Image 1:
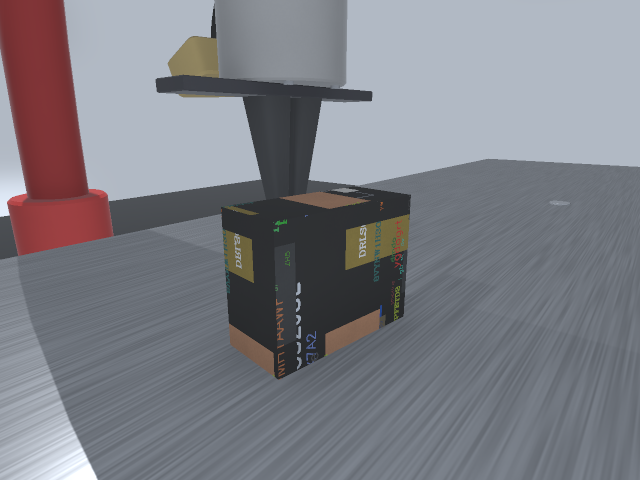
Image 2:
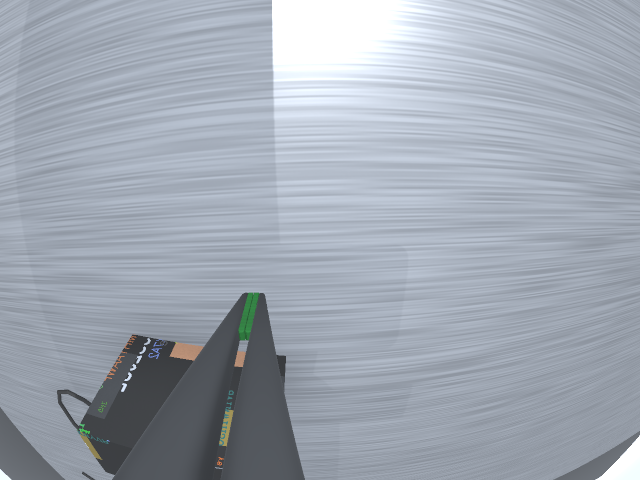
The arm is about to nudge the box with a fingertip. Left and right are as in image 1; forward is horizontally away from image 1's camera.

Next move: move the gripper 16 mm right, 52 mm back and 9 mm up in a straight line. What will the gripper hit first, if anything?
The box
